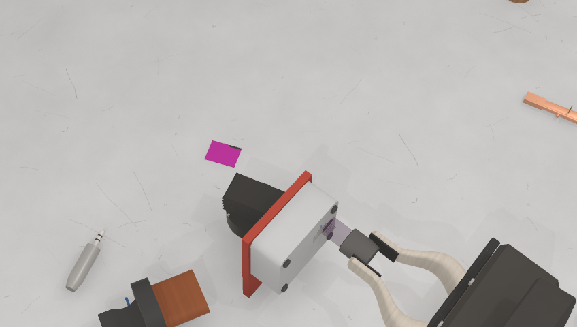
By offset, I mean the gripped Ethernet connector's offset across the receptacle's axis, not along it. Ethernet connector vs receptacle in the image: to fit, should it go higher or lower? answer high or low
low
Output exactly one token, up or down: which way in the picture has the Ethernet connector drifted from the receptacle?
up
